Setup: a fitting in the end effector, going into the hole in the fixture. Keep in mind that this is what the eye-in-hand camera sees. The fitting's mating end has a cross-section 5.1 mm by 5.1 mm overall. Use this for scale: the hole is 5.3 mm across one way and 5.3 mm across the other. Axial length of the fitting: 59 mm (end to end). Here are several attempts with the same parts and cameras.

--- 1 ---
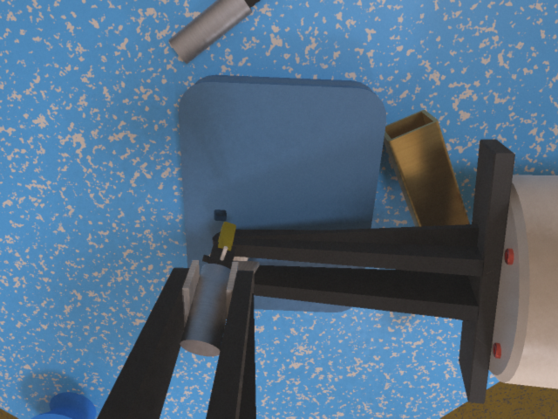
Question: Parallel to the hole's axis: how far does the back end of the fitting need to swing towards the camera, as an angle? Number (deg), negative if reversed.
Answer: 6.1
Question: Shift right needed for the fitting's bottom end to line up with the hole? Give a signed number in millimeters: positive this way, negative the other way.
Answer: -5
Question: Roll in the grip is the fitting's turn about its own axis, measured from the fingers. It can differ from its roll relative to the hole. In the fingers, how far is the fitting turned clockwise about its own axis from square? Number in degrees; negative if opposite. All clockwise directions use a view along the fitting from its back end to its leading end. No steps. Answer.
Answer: 17.0
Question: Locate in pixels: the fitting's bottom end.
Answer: [228, 227]
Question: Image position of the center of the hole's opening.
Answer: [220, 215]

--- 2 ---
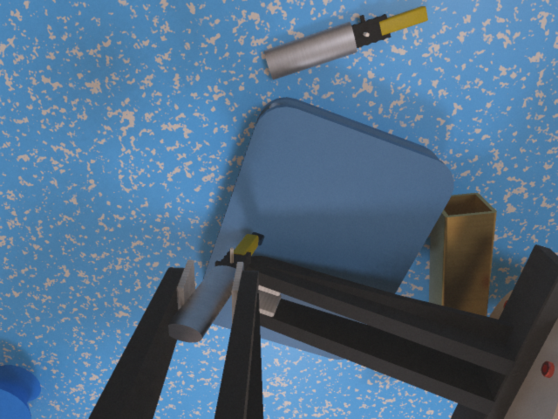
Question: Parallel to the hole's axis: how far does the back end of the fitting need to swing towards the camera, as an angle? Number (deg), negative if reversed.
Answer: -0.8
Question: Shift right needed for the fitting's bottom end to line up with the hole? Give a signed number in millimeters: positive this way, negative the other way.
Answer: 2
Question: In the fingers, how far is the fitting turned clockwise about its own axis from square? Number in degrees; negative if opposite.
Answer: 0.3
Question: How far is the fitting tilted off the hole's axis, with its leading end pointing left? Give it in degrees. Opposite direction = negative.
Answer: -14.3
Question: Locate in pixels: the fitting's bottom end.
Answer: [252, 240]
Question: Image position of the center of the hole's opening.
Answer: [256, 238]

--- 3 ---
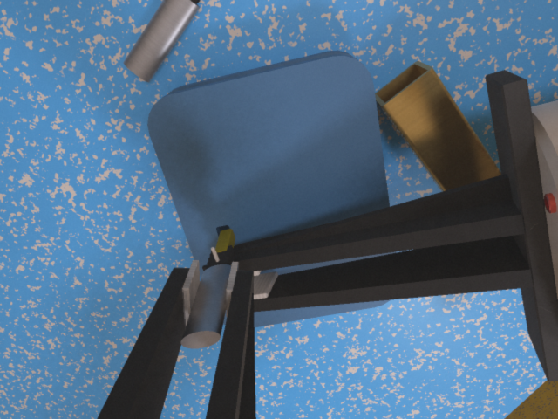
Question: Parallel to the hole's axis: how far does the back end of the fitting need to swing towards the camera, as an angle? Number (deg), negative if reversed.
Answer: 0.0
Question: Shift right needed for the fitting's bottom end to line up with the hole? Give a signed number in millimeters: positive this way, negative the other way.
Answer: -2
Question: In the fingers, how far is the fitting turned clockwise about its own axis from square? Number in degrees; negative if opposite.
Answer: -18.6
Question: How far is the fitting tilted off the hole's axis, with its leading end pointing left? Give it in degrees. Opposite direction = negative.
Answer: 0.0
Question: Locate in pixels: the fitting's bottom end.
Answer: [227, 235]
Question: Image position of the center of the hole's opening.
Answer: [223, 232]

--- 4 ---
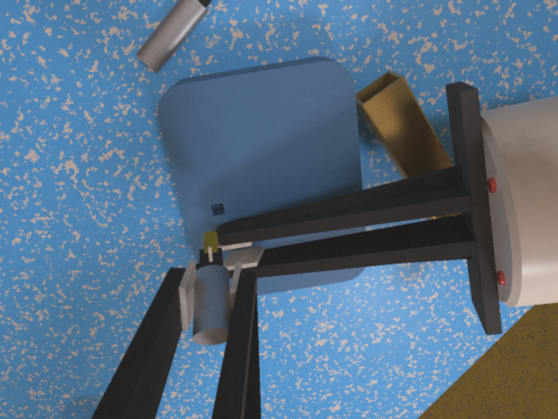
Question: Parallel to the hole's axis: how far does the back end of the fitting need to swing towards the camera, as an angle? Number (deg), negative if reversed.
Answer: -1.9
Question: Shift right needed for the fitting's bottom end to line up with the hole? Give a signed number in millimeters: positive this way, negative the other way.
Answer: 1
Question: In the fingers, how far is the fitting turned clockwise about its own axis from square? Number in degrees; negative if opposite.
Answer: -3.6
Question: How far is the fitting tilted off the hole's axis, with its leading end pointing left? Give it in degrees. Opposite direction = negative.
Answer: 5.3
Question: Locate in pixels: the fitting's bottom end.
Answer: [210, 236]
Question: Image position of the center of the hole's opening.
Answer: [218, 209]

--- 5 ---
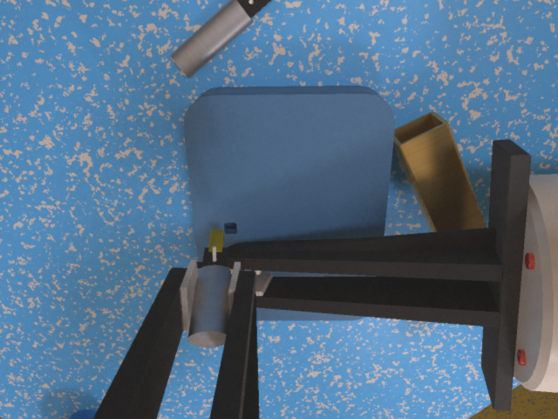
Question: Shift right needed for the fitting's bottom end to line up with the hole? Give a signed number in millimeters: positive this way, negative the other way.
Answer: 4
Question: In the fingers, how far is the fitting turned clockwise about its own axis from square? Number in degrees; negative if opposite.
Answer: 0.0
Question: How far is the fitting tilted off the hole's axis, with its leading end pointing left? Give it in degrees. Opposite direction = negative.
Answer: 5.9
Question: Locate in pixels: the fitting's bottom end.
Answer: [217, 235]
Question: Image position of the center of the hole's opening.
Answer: [230, 228]

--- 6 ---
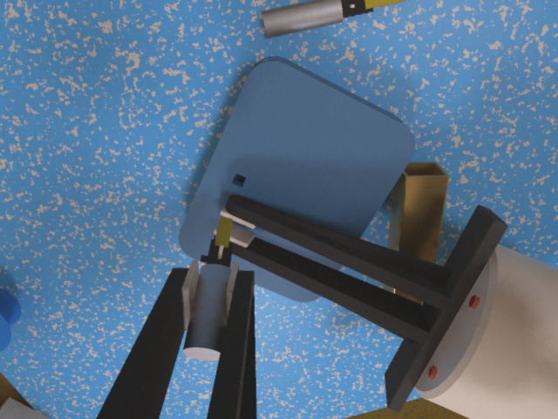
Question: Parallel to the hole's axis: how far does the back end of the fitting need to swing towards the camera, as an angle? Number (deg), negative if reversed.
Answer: 10.4
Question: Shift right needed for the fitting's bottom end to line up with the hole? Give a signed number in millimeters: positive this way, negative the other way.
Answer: 1
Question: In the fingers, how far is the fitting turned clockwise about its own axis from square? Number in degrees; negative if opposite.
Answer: 10.5
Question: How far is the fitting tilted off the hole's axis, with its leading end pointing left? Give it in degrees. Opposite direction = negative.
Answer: 3.9
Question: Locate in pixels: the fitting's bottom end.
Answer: [225, 222]
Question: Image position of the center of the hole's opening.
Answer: [239, 180]

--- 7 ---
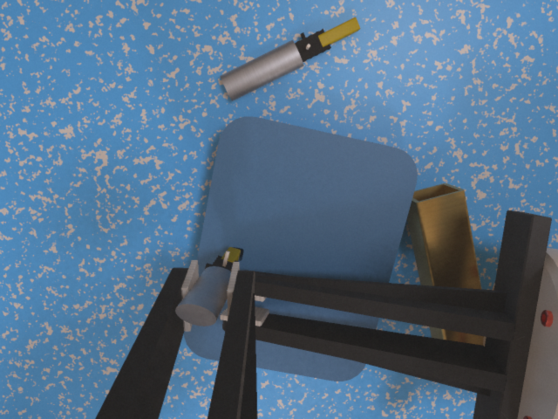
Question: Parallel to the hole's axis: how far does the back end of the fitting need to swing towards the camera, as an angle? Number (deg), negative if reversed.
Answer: -0.4
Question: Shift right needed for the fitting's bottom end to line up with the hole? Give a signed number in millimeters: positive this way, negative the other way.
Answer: 1
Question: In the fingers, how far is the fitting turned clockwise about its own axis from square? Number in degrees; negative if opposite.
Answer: 12.9
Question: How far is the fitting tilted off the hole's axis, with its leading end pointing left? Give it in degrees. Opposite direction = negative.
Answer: -5.8
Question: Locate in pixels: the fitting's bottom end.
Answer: [233, 253]
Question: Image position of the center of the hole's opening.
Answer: [236, 253]

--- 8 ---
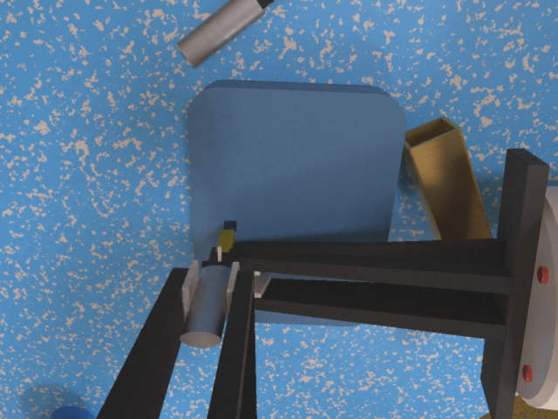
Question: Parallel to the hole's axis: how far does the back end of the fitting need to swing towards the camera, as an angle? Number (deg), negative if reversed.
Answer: 0.0
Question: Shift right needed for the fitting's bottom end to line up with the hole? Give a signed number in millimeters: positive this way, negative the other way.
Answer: 0
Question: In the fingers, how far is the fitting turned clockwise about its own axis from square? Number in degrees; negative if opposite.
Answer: 0.0
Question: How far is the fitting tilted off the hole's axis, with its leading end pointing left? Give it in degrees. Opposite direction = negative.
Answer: 0.0
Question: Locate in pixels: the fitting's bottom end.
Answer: [227, 235]
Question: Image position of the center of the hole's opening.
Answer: [230, 226]
